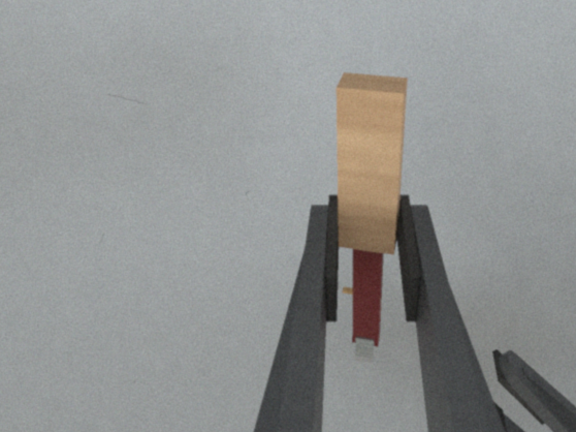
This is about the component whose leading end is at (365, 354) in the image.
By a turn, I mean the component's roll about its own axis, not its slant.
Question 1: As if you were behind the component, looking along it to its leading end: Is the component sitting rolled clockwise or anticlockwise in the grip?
Clockwise
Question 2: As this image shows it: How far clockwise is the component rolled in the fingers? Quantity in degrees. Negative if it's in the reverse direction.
11
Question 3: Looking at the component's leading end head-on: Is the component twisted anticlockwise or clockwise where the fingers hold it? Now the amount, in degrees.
Anticlockwise, 11 degrees
